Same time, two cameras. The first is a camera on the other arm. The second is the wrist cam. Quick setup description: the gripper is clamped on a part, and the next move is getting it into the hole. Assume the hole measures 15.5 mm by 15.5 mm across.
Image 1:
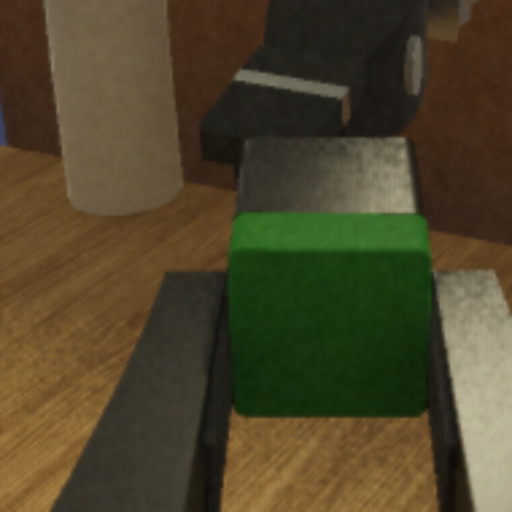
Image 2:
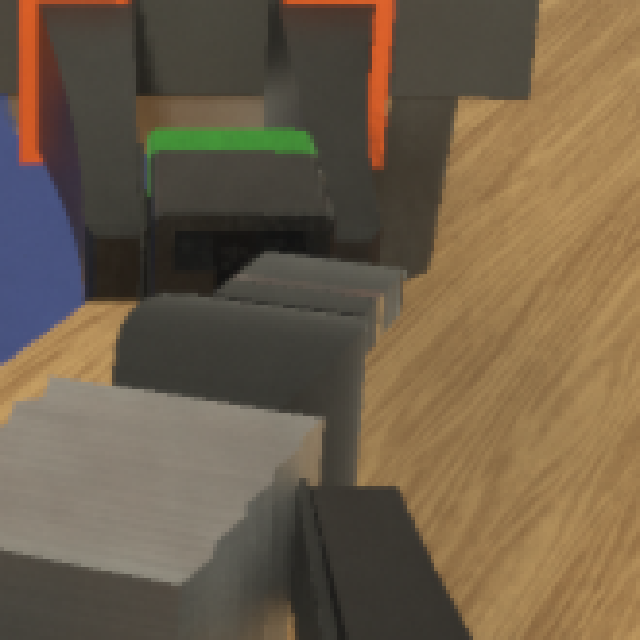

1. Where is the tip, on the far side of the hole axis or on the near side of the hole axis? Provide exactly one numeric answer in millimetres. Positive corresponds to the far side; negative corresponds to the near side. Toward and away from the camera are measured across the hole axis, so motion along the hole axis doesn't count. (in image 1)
1.0
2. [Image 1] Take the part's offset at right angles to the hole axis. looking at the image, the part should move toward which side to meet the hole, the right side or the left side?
the right side
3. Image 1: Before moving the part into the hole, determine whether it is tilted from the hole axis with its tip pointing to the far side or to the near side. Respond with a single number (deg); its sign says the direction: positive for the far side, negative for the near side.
12
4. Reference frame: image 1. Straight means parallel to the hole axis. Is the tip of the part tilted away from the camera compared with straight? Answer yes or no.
yes
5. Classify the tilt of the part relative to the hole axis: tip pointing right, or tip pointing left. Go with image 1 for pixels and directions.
left
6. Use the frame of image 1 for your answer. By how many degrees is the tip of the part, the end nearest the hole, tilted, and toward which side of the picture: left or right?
19° to the left
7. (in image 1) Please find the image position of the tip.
(255, 187)
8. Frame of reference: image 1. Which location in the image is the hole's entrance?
(329, 211)
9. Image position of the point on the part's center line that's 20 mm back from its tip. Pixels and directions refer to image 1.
(312, 102)
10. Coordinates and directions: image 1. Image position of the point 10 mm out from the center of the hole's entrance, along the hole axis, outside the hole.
(329, 173)
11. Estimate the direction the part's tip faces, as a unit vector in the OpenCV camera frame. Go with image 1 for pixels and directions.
[-0.36, 0.52, -0.78]
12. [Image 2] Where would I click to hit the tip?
(331, 326)
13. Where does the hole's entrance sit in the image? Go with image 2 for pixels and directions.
(241, 294)
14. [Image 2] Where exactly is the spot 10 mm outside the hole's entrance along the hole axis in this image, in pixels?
(247, 334)
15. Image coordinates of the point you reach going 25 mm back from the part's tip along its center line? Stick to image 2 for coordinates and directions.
(271, 390)
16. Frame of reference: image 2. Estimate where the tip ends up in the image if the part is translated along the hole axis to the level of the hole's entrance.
(324, 298)
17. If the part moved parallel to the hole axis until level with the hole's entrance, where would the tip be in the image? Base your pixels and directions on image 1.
(252, 214)
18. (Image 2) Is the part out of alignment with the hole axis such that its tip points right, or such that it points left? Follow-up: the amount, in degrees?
17 degrees right
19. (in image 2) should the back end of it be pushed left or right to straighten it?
right
